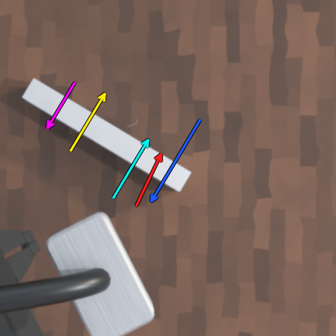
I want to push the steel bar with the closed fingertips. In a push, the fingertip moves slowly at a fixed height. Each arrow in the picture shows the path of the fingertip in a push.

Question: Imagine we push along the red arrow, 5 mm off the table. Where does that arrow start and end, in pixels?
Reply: From [136, 205] to [160, 154]

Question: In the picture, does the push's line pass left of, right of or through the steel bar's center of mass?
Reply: Right of it

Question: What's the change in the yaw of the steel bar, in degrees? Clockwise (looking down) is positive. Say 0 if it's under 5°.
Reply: -17
